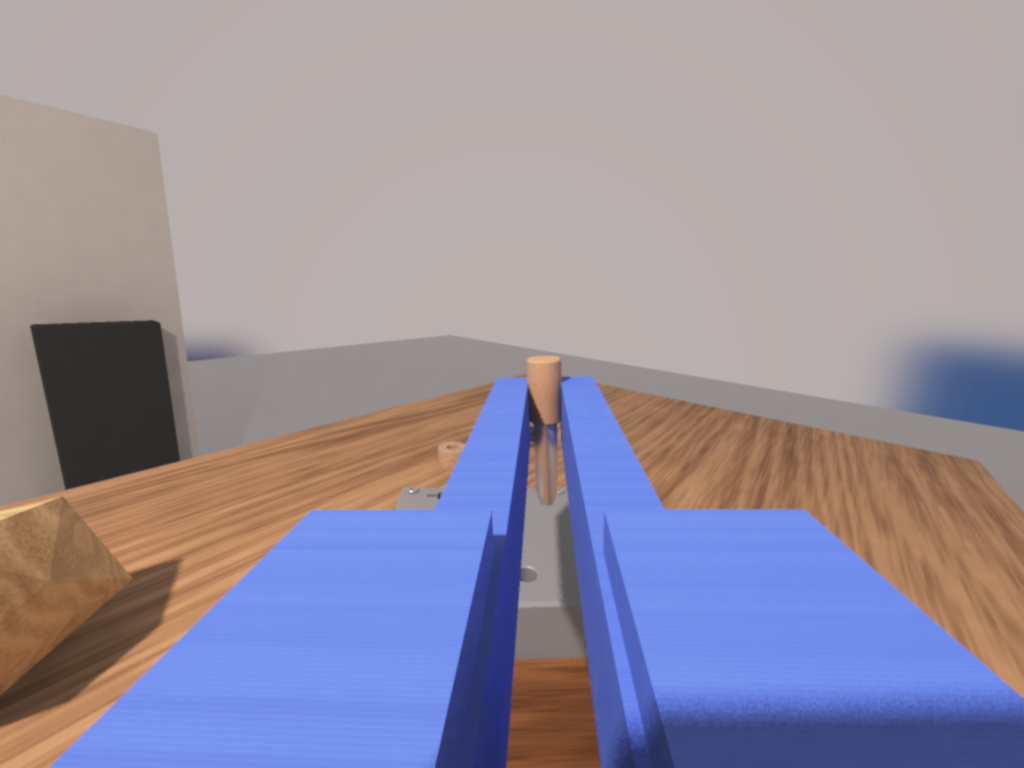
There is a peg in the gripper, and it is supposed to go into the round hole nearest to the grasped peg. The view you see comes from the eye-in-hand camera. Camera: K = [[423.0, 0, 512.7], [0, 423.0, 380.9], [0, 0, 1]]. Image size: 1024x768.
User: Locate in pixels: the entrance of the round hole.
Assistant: (526, 573)

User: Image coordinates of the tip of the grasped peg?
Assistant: (547, 502)

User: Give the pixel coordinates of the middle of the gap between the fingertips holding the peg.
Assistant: (544, 408)

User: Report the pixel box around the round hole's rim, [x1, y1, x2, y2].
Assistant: [515, 566, 537, 581]

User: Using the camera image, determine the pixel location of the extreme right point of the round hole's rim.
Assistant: (537, 575)

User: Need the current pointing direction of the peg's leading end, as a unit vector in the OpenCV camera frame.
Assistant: [0.04, 0.97, 0.22]

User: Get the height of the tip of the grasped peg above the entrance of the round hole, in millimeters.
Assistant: 30

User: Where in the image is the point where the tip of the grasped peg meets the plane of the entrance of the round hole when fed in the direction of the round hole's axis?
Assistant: (540, 582)

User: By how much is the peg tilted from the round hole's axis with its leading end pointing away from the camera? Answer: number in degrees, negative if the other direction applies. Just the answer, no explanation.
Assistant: 0

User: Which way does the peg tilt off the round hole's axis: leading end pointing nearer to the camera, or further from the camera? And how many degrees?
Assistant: 0°

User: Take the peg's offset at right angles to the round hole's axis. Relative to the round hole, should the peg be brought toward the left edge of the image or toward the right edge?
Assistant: It should be brought toward the left edge.

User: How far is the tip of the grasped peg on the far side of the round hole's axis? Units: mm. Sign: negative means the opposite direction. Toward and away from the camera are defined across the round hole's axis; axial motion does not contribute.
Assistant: -4

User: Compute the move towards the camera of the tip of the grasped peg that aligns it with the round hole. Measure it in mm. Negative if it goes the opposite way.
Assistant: -4

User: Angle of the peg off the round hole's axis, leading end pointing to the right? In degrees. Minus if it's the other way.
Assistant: 5

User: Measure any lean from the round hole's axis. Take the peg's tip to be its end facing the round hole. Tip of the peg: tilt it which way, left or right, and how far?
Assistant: 5° to the left

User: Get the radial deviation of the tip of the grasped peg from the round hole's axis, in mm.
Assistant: 6
